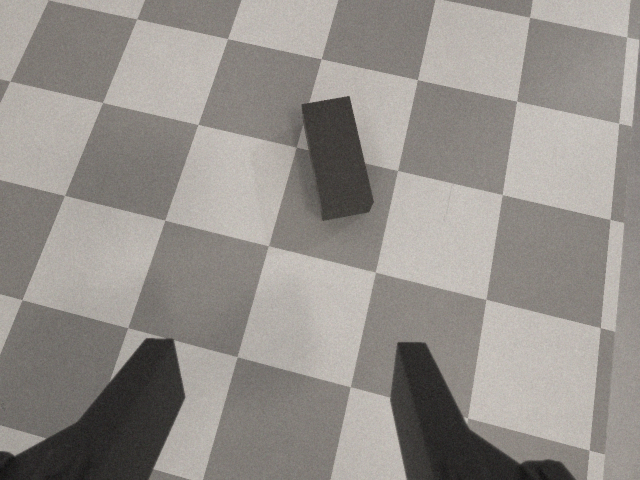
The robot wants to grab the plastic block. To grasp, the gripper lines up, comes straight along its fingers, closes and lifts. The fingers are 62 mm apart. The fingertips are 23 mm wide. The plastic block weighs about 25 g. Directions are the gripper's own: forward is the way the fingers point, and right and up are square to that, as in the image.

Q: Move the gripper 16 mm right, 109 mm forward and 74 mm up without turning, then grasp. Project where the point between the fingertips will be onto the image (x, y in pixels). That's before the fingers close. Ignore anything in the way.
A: (336, 91)

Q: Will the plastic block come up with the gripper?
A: No
